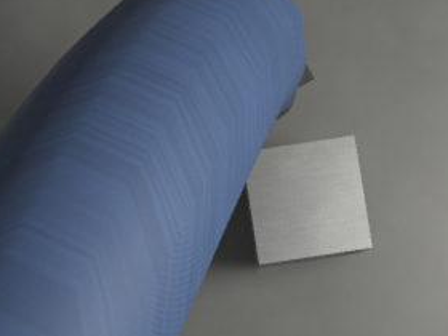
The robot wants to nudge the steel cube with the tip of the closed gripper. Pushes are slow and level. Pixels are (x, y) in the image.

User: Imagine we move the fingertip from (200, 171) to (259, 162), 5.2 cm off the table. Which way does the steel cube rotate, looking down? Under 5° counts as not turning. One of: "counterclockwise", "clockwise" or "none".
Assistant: clockwise
